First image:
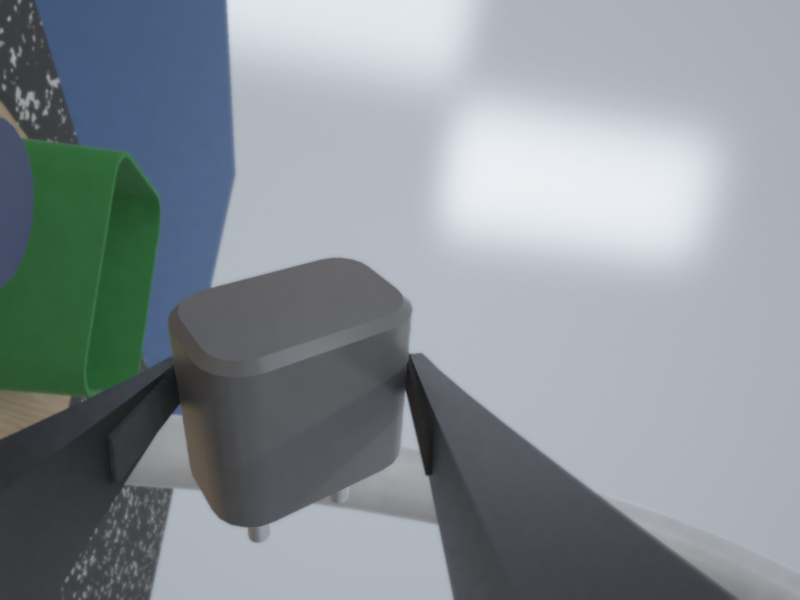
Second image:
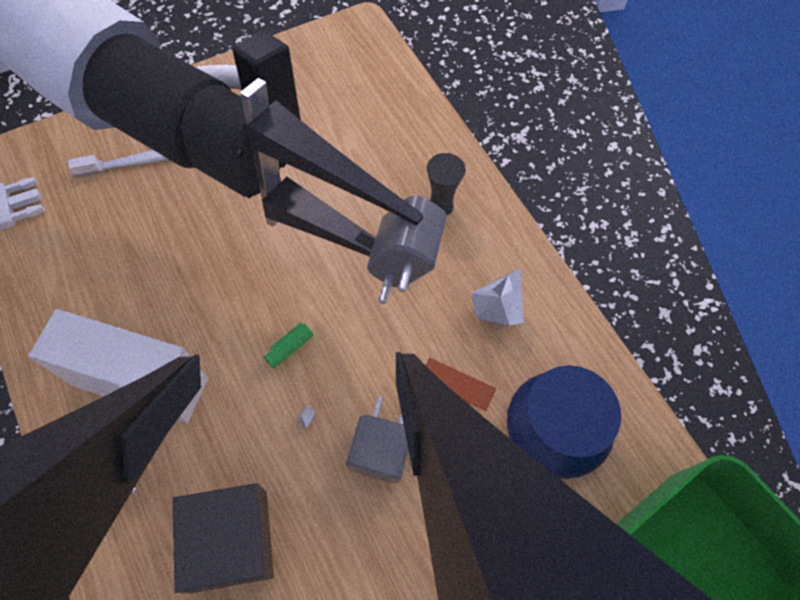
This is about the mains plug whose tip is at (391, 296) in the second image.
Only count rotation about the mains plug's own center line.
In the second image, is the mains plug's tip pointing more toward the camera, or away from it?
Toward

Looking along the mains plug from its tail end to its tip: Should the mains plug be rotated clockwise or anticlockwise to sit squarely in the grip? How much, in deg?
Clockwise, 32°
